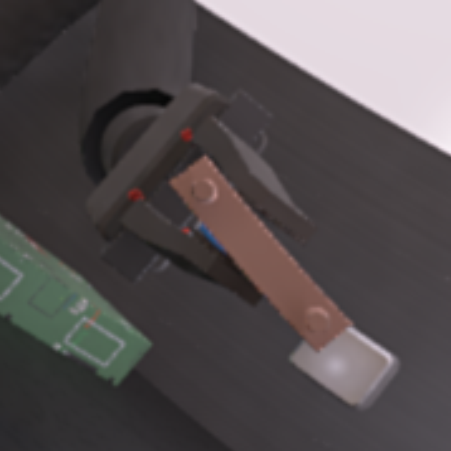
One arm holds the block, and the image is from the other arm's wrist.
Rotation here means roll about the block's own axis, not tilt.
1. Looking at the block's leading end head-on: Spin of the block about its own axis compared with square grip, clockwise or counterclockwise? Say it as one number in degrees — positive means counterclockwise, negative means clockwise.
-13

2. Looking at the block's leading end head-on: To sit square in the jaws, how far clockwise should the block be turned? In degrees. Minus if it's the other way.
-13
